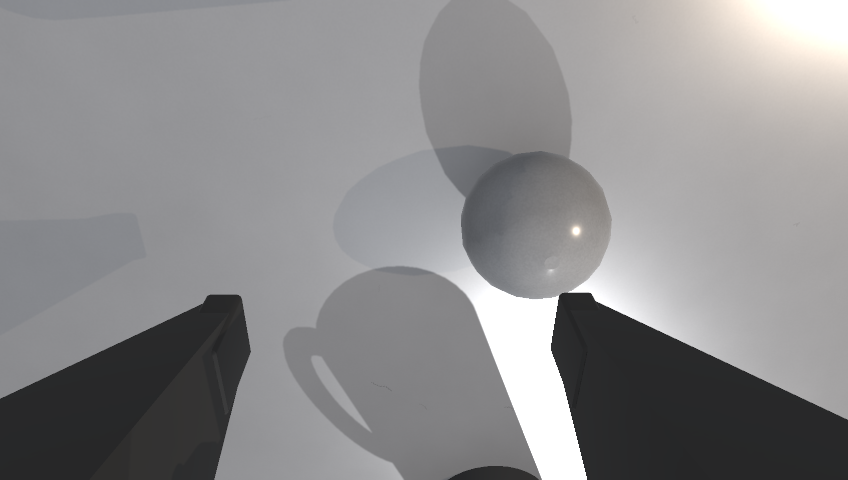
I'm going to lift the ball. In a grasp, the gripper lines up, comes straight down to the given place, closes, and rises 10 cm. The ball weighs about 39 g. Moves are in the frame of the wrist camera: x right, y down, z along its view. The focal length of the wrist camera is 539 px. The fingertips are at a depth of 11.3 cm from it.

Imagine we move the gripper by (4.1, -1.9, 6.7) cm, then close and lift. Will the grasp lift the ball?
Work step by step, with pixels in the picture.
Open fingertips: (438, 236) and (628, 235)
Their height above the table: 3.1 cm
Way in: clear.
The fingers overlap it by 1.9 cm from their tips.
Width at the pads: 4.8 cm
Once gripped, the pads press on it about 10° from head-on.
Weight: about 39 g
Center of mass: (534, 225), 0.1 cm horizontally from the middle of where it's gripped
The pads can hold that.
Answer: Yes.
